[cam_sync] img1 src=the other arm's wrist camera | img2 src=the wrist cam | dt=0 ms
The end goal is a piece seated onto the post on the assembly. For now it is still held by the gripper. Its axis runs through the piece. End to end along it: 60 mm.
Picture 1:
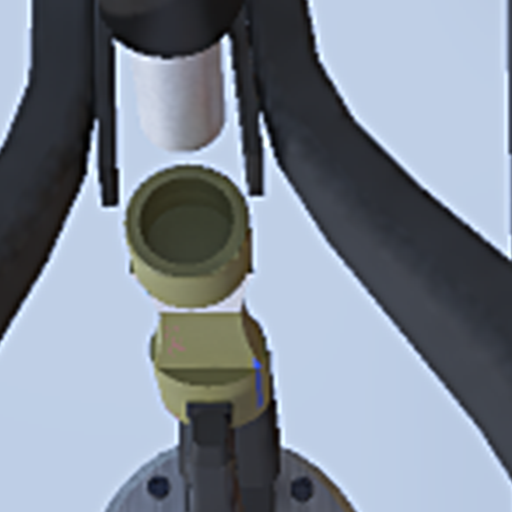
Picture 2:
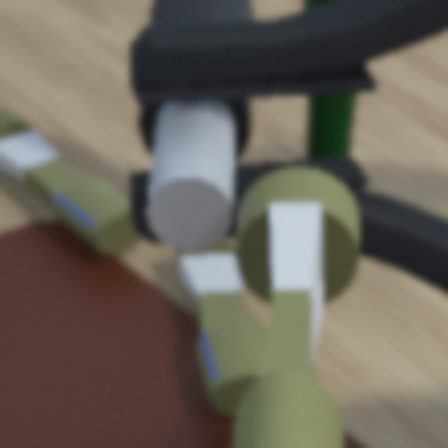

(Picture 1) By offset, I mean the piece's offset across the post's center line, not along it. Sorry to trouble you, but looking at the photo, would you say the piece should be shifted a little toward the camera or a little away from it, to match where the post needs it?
away

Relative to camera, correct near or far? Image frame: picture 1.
Far

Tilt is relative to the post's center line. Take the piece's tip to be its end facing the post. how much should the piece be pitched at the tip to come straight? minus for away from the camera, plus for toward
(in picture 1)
-3°

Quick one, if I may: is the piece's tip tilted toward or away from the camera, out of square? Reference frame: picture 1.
Toward
